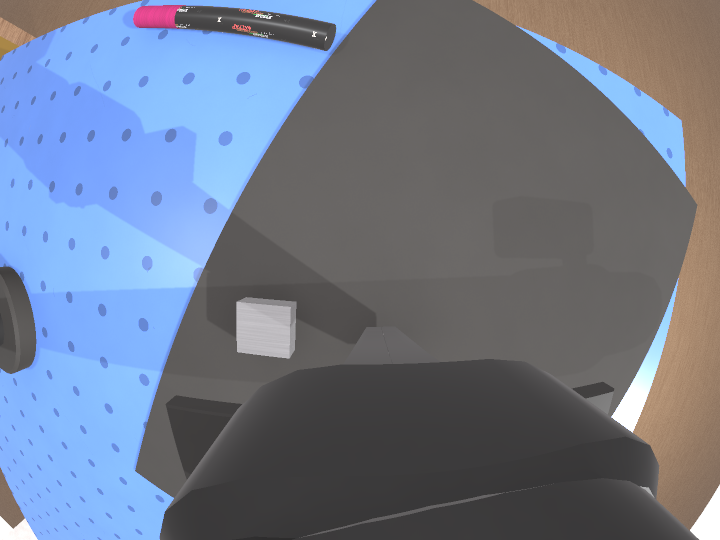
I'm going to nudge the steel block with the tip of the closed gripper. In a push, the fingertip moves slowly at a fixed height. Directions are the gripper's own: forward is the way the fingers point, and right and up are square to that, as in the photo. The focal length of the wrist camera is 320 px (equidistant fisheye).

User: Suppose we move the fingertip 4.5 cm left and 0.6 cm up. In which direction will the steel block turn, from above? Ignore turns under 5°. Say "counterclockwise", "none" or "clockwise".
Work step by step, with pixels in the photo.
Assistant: The push goes from (380, 341) to (286, 328).
In the photo, it goes mostly left.
The center of mass is at (266, 326).
The push's line passes through the center of mass.
Pushing left, through the center of mass, slides it with almost no turn.
Answer: none

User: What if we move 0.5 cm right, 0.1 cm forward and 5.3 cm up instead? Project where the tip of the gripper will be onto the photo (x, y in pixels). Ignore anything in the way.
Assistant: (390, 230)
